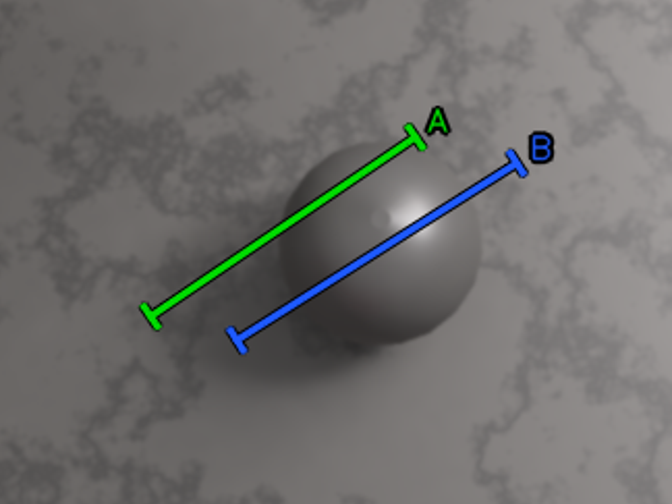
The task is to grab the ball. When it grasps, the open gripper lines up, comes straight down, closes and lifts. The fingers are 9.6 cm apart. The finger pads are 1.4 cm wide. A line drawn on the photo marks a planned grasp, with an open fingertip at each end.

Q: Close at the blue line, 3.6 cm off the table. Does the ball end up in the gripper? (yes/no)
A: yes
